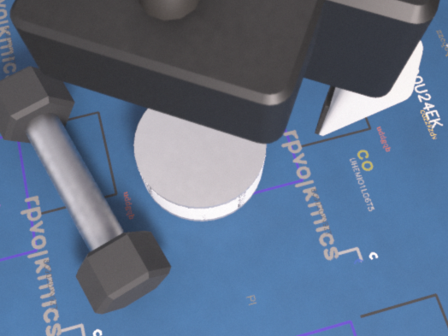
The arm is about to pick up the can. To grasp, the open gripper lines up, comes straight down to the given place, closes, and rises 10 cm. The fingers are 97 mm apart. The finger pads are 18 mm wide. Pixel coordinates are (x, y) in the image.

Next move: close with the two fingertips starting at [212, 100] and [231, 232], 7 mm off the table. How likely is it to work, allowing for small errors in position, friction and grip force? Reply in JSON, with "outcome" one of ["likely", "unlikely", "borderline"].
{"outcome": "borderline"}
